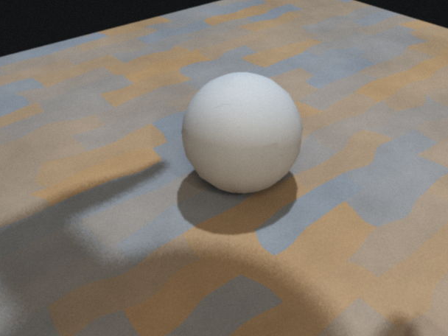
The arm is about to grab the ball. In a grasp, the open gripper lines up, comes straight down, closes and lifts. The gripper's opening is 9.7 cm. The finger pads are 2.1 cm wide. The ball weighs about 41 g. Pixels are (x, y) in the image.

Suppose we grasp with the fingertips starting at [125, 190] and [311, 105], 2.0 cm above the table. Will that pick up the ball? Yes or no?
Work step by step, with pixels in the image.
Way in: clear.
The fingers overlap it by 3.0 cm from their tips.
Width at the pads: 5.0 cm
Once gripped, the pads press on it head-on.
Weight: about 41 g
Center of mass: [242, 132], 0.3 cm horizontally from the middle of where it's gripped
The pads can hold that.
Answer: Yes
